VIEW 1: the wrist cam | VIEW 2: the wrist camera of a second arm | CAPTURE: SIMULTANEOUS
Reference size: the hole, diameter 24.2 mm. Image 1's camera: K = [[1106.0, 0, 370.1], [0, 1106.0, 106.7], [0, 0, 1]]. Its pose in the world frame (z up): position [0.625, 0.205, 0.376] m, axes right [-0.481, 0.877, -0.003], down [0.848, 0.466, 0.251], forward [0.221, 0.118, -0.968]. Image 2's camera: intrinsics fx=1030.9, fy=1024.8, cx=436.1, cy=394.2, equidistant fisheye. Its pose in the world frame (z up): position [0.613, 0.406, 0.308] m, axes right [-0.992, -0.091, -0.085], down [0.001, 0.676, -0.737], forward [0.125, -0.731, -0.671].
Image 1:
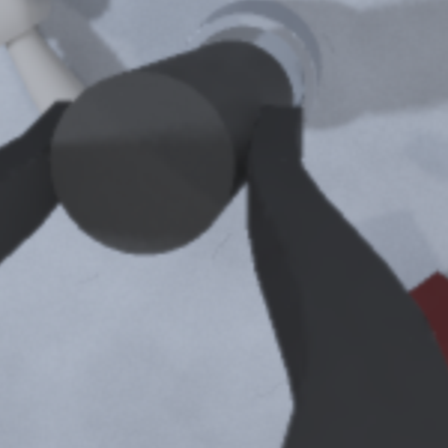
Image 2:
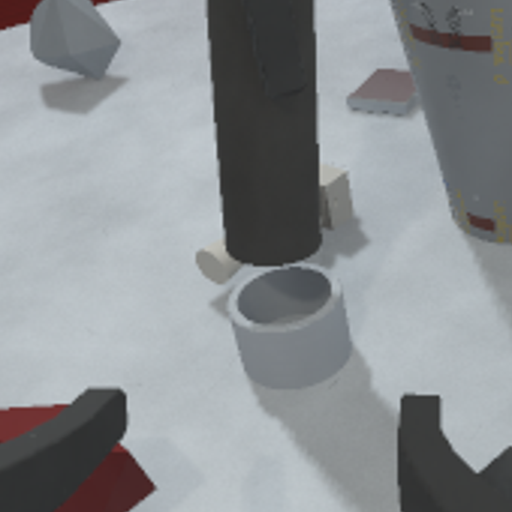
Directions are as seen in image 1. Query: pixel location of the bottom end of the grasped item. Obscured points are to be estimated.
x=232, y=102
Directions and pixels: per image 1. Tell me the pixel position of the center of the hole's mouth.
x=245, y=84
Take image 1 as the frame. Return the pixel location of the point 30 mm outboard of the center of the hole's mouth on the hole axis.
x=226, y=124
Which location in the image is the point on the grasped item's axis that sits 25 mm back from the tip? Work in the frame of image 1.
x=207, y=118
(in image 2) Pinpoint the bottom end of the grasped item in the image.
x=273, y=242
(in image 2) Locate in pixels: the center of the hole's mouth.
x=284, y=295
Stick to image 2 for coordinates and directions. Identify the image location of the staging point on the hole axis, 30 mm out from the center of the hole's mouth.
x=261, y=193
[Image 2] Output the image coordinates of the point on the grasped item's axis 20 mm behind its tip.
x=268, y=167
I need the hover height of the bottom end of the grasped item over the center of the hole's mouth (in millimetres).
15.3
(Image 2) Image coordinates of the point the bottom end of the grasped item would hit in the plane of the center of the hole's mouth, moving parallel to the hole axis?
x=284, y=293
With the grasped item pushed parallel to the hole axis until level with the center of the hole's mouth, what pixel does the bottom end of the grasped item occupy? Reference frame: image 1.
x=241, y=83
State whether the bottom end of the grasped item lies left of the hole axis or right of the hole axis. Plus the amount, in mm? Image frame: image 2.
0.2 mm right
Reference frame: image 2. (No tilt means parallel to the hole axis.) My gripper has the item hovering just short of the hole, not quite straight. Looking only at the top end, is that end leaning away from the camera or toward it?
Away from the camera.
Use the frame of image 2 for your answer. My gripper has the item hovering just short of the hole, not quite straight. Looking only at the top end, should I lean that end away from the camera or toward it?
Toward the camera.
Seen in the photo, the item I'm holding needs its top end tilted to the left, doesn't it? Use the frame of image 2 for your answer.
Yes
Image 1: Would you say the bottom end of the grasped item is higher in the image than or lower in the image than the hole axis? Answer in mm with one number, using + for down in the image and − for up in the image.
-0.3
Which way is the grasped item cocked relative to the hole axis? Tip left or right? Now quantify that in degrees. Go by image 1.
2 deg right
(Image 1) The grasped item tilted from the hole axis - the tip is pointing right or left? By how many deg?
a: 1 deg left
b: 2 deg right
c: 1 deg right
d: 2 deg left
b
